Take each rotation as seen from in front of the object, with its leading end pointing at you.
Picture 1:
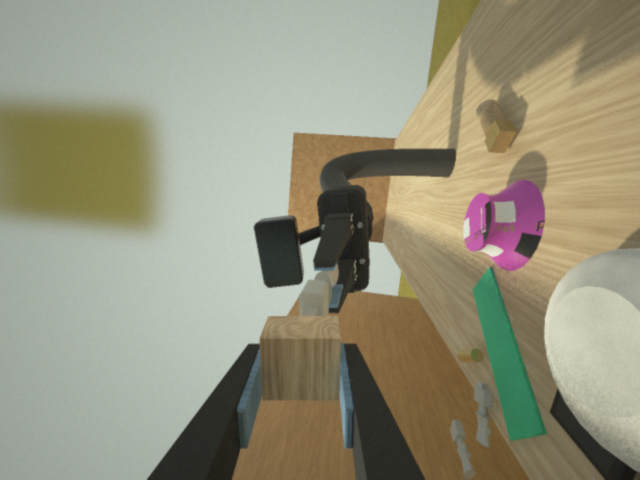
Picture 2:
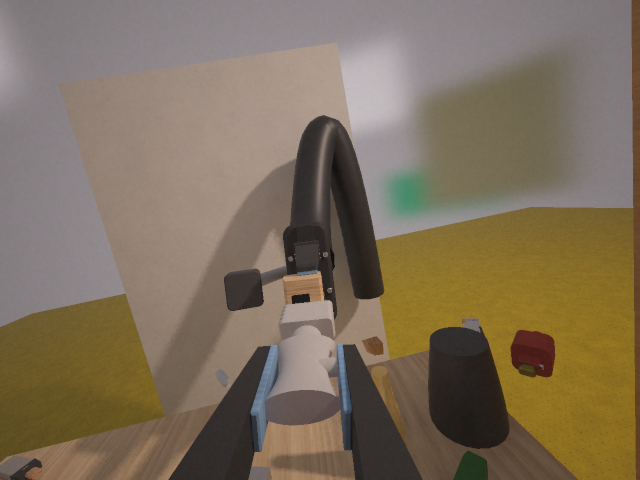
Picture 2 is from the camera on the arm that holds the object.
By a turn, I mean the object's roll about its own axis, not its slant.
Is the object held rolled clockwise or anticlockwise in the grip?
clockwise
